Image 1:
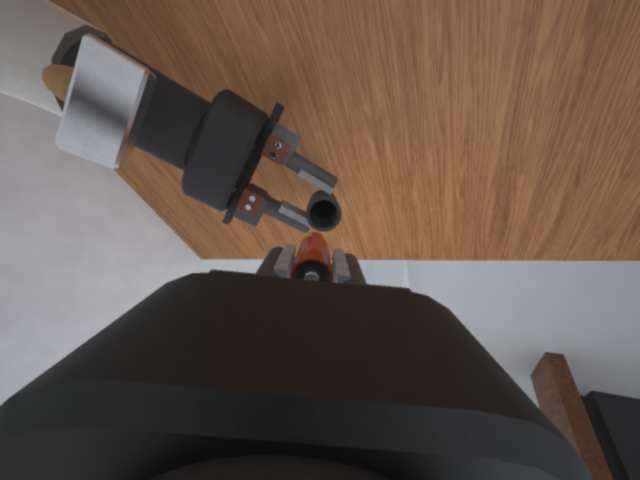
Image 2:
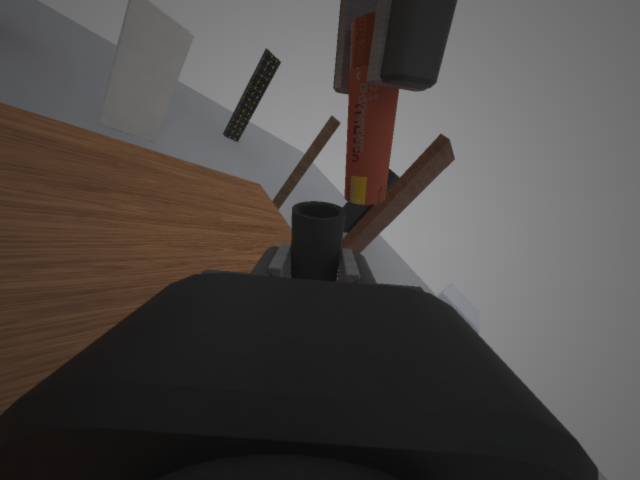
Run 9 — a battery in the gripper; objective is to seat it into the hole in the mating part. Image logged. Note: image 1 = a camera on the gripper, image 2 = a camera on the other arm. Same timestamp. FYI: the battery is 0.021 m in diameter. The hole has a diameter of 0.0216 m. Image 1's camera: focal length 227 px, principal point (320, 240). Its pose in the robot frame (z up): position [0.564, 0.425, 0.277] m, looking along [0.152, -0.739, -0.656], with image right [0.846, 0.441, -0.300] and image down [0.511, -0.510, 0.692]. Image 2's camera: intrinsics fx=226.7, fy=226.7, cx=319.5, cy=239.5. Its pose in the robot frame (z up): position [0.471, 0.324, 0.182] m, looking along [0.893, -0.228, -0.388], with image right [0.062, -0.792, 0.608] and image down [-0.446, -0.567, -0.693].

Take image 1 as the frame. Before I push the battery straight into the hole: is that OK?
Not yet. Tilt the battery's rear end 5.1° toward the bottom of the picture, pivoting on its tip. Shift the battery 7.2 mm to the right and 22.9 mm toward the top of the picture. Then push it straight in.

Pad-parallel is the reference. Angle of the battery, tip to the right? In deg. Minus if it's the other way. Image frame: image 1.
-0.3
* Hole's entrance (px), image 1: (323, 214)
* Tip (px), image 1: (314, 244)
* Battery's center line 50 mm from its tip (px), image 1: (312, 265)
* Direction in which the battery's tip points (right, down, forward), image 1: [0.00, -0.21, 0.98]
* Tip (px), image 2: (364, 198)
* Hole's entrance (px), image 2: (319, 209)
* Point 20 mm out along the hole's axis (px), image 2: (322, 169)
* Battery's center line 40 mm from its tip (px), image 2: (371, 111)
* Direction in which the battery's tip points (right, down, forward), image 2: [0.01, 0.88, 0.48]
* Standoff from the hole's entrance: 6.1 mm
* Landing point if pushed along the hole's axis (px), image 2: (362, 209)
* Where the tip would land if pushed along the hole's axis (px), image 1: (314, 242)

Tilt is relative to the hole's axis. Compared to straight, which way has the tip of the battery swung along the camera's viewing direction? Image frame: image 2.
Away from the camera

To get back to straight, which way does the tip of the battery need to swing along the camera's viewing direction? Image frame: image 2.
Toward the camera
